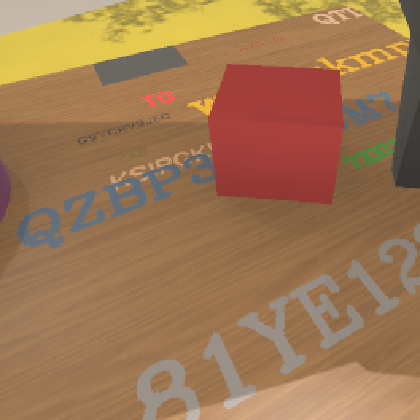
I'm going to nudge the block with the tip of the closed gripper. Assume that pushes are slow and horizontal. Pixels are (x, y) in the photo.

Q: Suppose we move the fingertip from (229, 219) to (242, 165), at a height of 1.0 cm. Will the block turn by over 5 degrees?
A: Yes
